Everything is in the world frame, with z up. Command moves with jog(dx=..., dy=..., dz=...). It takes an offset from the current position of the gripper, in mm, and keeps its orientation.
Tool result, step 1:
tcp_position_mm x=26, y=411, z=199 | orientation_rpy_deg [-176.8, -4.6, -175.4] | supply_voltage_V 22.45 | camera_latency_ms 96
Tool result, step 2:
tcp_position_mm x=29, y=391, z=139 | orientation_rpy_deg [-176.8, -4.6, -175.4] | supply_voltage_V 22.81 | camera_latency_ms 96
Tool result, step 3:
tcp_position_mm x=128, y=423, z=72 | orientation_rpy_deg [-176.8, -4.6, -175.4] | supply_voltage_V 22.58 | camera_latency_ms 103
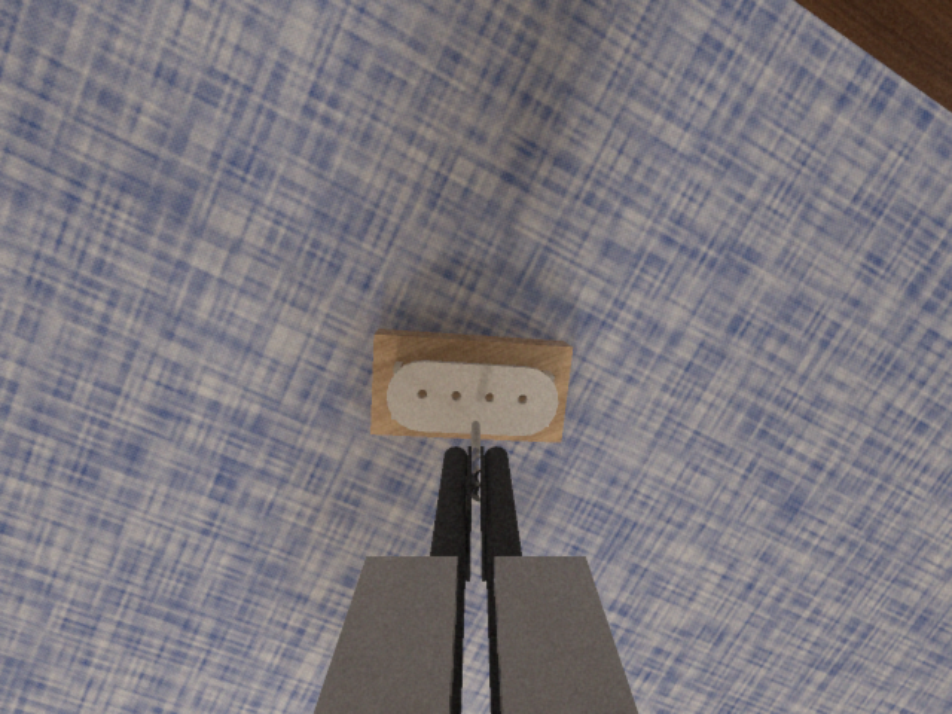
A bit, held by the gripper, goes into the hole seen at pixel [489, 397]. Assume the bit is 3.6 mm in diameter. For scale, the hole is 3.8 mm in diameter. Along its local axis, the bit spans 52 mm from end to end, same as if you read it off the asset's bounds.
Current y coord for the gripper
423
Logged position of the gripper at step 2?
x=29, y=391, z=139
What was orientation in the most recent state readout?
[-176.8, -4.6, -175.4]
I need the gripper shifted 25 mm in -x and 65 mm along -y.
jog(dx=-25, dy=-65, dz=0)
